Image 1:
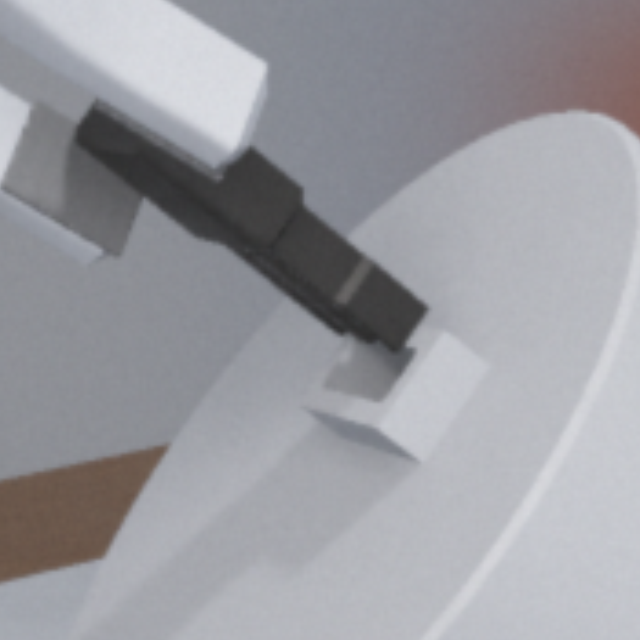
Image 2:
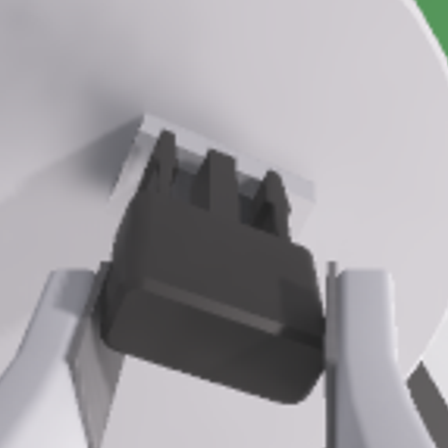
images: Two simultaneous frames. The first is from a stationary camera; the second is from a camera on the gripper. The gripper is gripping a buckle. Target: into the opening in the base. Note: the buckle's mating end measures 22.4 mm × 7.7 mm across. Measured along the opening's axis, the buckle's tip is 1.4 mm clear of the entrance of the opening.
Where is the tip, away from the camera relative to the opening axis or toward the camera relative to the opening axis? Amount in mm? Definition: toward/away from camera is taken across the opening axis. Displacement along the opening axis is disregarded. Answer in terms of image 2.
Toward, 7.0 mm
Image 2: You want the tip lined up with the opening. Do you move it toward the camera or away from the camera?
Away
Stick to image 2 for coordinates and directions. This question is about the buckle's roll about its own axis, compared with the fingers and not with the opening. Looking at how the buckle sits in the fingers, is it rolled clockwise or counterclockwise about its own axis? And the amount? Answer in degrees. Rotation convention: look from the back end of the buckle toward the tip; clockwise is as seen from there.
Clockwise, 27°
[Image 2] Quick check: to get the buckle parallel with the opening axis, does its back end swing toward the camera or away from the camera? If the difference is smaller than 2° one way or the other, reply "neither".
neither
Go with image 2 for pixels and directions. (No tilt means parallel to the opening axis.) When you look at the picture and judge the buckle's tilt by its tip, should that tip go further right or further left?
The tip should go further right.
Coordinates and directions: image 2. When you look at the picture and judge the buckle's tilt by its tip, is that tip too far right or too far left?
The tip is too far left.
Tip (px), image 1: x=382, y=321
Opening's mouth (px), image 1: x=368, y=368
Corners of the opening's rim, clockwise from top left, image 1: x=355, y=335, x=419, y=349, x=382, y=403, x=320, y=387
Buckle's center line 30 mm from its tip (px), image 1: x=223, y=193
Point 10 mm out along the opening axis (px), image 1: x=313, y=326
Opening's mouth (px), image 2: x=209, y=207
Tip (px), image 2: x=212, y=171
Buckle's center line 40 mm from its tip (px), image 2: x=216, y=310
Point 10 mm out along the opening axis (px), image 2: x=204, y=235
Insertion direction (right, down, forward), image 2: [-0.06, -0.51, 0.86]
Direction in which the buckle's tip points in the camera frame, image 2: [-0.13, -0.53, 0.84]
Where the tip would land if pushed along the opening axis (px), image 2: x=213, y=168
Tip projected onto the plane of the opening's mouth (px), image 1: x=390, y=327
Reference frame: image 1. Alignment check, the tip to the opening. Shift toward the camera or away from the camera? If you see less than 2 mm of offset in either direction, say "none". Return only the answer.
Toward
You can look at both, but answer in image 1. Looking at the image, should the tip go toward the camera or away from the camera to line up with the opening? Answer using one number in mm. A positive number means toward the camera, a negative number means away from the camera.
+3.1
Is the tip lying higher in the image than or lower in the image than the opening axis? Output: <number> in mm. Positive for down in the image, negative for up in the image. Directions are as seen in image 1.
-6.2
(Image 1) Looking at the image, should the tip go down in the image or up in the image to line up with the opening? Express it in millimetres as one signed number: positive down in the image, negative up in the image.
+6.2
